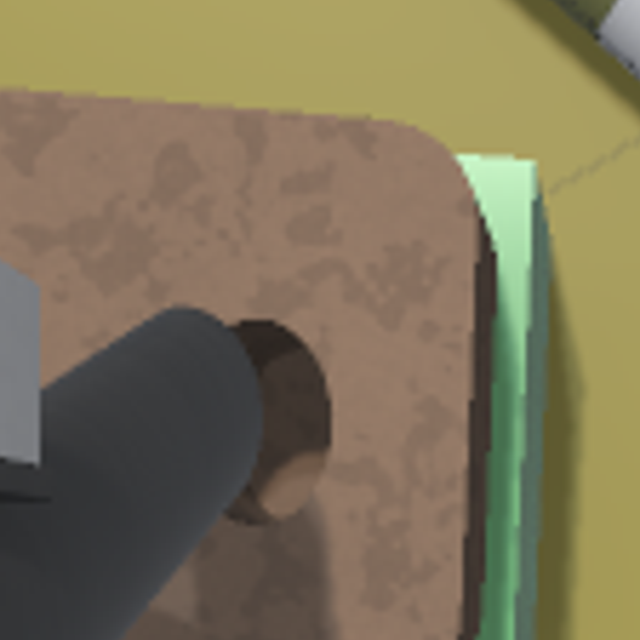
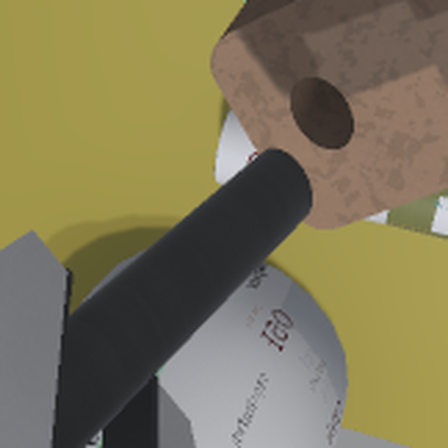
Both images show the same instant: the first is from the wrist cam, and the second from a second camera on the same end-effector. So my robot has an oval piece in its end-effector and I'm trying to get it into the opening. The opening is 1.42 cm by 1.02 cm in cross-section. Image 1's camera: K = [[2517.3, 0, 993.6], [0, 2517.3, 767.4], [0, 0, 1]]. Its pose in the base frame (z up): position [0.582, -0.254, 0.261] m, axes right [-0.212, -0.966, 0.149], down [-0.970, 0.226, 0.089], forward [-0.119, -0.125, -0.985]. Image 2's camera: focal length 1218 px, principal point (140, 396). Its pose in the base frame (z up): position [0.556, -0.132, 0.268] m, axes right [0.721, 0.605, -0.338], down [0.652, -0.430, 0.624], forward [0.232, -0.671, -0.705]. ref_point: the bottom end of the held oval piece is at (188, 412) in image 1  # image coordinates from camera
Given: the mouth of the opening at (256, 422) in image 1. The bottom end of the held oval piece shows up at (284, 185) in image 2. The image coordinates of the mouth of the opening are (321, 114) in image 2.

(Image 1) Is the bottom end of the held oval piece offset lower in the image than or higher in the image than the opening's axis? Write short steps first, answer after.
Tip at (188, 412), opening at (256, 422)
Gap along the axis ≈ 25.6 mm
Pushed straight in, it lands at (250, 431)
Its miss has a component of 8.8 px down in the image
Scale that way ≈ 14.6 px/mm
Offset = 8.8 / 14.6 = 0.6 mm
=> Lower
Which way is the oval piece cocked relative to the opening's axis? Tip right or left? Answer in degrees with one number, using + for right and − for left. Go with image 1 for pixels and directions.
1
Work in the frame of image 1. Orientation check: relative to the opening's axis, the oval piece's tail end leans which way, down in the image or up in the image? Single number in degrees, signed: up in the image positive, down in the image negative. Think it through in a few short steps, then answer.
Tip at (188, 412)
30 mm back along its center line: (82, 510)
If it were straight, that would be at (83, 381)
The difference has a component of 128.5 px down in the image
At about 21.2 px/mm, that's 128.5 / 21.2 = 6.1 mm
Its tail end leans asin(6.1 / 30) = 12° that way, so its tip points up in the image
=> -12
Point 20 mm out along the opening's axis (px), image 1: (211, 407)
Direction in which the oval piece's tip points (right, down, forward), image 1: [-0.14, -0.29, 0.95]
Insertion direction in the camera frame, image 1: [-0.15, -0.09, 0.98]
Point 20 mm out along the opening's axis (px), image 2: (292, 171)
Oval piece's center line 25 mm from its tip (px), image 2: (222, 243)
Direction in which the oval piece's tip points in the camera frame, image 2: [0.44, -0.46, 0.77]
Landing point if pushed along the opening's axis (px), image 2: (322, 110)
